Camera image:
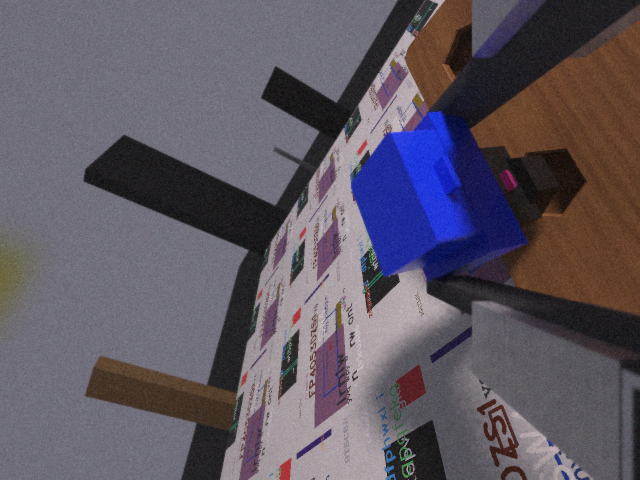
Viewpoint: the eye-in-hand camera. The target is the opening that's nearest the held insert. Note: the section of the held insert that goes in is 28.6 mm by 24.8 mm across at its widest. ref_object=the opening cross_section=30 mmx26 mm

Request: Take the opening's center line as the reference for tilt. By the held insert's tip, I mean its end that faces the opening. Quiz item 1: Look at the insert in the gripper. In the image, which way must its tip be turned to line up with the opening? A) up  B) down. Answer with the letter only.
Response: B
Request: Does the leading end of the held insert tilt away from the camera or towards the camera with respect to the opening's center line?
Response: towards
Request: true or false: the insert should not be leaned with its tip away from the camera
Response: false
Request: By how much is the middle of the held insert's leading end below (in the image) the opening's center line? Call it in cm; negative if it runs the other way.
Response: +0.11
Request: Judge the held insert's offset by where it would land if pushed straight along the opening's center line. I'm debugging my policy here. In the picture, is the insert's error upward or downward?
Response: Downward
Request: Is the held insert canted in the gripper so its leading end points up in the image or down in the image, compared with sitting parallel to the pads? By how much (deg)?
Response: 10 degrees up
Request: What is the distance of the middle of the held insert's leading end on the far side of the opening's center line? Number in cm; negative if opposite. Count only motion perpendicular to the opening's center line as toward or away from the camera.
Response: +0.28
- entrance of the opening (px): (543, 183)
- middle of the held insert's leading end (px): (526, 186)
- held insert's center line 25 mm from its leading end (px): (483, 193)
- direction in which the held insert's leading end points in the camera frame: [0.91, -0.17, 0.38]
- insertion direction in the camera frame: [0.83, -0.09, 0.55]
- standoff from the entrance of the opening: 0.78 cm
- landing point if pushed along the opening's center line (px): (536, 186)
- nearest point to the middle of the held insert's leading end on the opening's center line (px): (534, 183)
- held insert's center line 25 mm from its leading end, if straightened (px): (493, 187)
